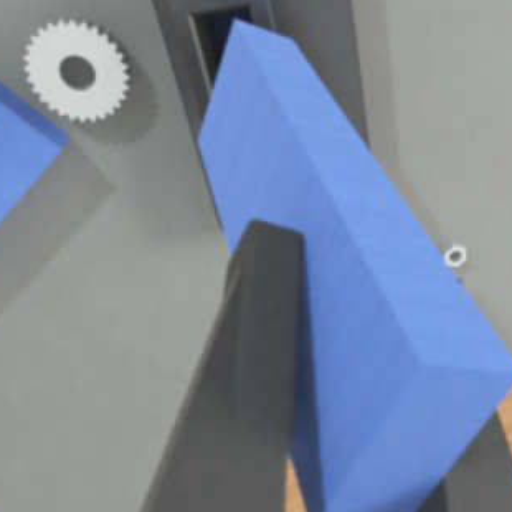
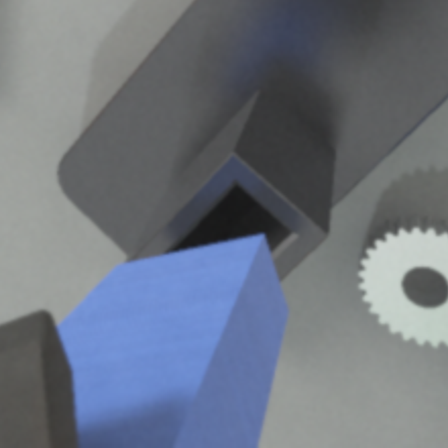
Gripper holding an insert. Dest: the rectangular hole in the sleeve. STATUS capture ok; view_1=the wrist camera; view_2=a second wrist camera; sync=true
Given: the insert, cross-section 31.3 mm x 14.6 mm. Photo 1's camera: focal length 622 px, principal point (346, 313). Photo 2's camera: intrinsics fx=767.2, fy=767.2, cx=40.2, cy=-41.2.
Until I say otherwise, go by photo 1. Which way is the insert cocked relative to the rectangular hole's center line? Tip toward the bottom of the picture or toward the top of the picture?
Up
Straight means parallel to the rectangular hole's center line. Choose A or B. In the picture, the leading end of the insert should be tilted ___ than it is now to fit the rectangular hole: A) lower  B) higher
A
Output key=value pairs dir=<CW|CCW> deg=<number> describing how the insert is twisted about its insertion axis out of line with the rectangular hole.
dir=CW deg=31.0
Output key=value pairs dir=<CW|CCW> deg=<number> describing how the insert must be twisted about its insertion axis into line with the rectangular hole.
dir=CCW deg=31.0
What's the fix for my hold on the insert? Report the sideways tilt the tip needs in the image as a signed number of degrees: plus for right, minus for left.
7.8°
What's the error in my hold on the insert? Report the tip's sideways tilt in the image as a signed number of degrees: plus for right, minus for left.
-7.8°
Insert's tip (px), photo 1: (243, 91)
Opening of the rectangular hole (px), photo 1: (236, 75)
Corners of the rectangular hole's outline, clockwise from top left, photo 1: (192, 17), (249, 6), (275, 127), (224, 137)
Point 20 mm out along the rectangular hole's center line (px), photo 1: (238, 96)
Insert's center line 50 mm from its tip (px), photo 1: (291, 196)
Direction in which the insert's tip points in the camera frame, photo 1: [-0.30, -0.65, 0.70]
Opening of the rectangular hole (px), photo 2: (216, 256)
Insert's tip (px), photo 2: (199, 287)
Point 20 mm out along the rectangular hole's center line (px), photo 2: (199, 305)
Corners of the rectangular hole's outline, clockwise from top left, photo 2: (236, 185), (292, 234), (198, 325), (147, 277)
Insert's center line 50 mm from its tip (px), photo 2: (132, 401)
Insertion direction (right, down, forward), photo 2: [0.38, -0.12, 0.92]
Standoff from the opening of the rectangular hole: 1.54 cm
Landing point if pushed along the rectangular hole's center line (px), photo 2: (212, 251)
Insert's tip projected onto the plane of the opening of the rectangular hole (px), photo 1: (241, 75)
